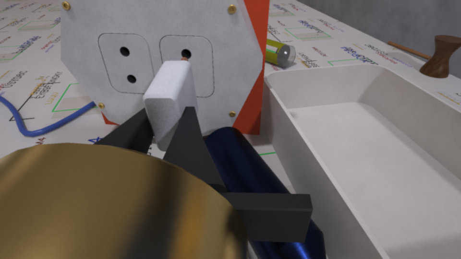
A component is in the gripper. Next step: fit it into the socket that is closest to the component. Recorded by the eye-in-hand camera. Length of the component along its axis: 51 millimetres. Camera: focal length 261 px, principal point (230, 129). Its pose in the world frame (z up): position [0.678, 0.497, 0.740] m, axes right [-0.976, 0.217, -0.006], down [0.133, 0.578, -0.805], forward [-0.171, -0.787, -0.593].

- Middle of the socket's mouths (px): (187, 68)
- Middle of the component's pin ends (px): (187, 74)
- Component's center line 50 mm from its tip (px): (166, 125)
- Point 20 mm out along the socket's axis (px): (179, 82)
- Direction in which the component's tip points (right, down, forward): [0.07, -0.64, 0.77]
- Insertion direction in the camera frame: [0.12, -0.59, 0.80]
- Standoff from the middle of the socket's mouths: 9.6 mm
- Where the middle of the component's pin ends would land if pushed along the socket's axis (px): (191, 68)
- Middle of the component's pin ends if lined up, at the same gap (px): (183, 74)
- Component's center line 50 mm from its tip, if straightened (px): (159, 120)
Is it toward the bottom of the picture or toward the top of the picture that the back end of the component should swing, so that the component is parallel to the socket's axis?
Up
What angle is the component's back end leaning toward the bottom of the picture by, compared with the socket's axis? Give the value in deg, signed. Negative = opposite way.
3
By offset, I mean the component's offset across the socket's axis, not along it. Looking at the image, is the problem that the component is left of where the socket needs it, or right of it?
It's right of it.
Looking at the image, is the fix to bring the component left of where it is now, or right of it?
The fix is to bring it left.
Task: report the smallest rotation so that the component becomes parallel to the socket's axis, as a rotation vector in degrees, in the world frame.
[3, -1, -3]
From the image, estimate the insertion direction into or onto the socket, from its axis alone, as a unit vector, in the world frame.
[-0.34, -0.94, 0.00]
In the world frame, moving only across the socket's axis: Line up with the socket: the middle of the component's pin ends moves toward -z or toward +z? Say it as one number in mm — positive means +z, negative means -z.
-0.1
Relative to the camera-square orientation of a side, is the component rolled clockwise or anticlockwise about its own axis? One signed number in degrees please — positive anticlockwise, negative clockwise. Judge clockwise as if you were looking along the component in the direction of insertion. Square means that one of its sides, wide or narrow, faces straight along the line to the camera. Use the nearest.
28
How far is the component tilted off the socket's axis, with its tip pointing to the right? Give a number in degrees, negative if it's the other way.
-3
